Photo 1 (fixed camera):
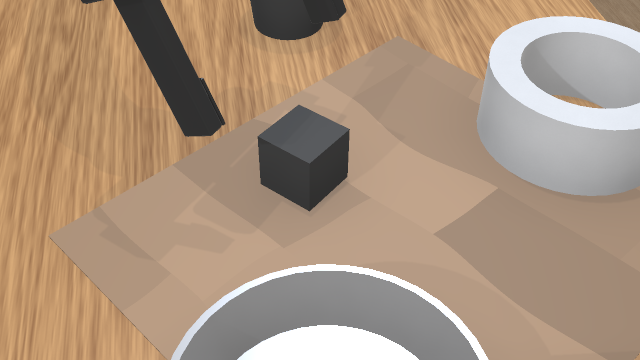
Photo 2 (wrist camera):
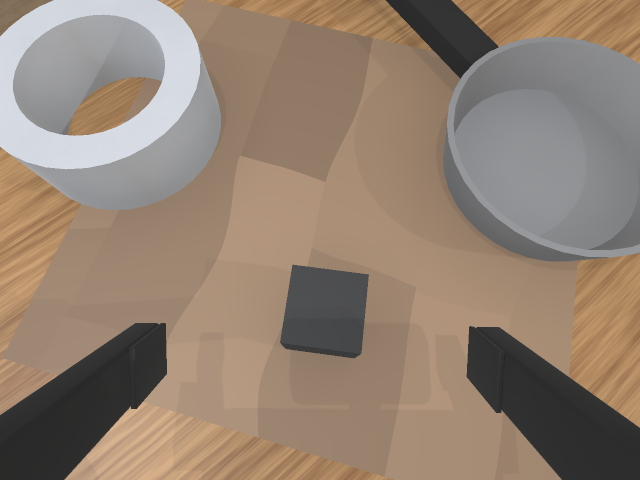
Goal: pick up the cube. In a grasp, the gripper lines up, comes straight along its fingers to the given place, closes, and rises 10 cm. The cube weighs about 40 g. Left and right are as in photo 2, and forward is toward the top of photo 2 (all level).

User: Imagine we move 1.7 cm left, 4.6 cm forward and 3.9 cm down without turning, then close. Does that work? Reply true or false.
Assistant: false
